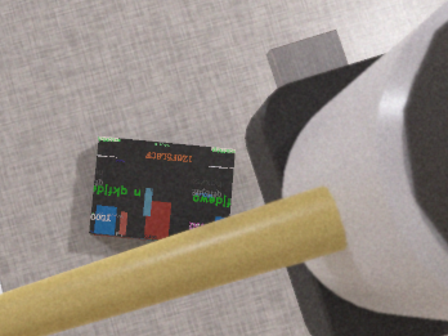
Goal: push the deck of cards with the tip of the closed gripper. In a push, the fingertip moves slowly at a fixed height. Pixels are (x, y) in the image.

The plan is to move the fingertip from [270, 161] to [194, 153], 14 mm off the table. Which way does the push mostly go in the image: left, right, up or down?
left

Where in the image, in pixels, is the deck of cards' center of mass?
[161, 192]

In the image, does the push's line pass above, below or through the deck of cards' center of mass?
Above it

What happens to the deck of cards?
It slides, and turns counterclockwise by about 25° (seen from above).
